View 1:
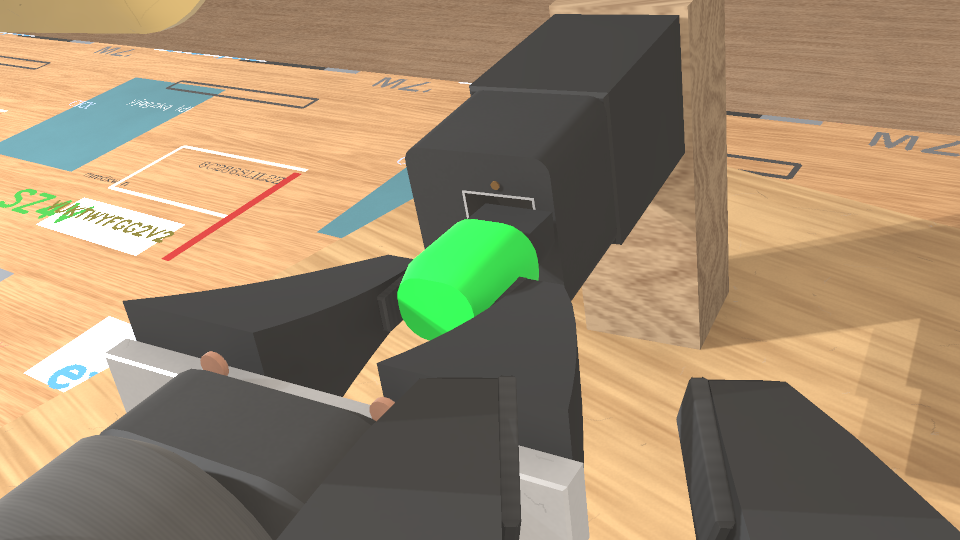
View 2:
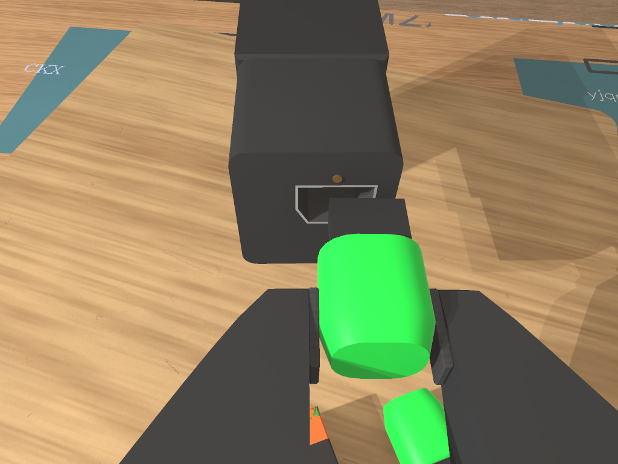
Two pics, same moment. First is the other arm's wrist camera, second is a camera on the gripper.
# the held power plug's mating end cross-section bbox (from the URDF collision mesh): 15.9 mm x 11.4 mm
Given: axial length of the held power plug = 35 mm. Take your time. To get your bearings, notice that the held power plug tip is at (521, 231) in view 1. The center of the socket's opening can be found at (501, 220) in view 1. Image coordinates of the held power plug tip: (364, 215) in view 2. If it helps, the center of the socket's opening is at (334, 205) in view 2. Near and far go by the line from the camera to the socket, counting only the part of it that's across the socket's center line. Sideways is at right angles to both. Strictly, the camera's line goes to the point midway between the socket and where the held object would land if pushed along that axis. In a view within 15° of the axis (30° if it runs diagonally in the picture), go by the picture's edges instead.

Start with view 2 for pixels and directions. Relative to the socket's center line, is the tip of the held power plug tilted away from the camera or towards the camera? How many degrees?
Away, 4 degrees
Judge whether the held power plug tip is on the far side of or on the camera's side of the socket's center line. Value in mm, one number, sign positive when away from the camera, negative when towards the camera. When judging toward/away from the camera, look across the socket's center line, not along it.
1.1
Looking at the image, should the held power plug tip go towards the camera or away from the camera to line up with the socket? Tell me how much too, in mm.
Towards, 1.1 mm
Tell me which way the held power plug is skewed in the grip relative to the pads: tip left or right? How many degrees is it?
0 degrees
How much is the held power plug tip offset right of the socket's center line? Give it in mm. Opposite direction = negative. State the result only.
6.2
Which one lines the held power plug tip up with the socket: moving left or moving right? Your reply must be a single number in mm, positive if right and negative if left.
-6.2
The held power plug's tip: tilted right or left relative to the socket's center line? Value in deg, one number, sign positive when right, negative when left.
1
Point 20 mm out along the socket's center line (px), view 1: (457, 269)
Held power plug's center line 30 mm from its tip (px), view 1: (448, 300)
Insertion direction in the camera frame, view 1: [0.46, -0.54, 0.71]
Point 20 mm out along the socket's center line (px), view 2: (340, 282)
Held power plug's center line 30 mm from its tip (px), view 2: (376, 337)
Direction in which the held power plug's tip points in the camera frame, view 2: [0.00, -0.75, 0.66]
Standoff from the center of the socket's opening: 3.0 mm
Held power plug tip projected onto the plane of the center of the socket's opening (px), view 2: (362, 205)
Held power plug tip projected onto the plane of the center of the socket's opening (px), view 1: (527, 224)
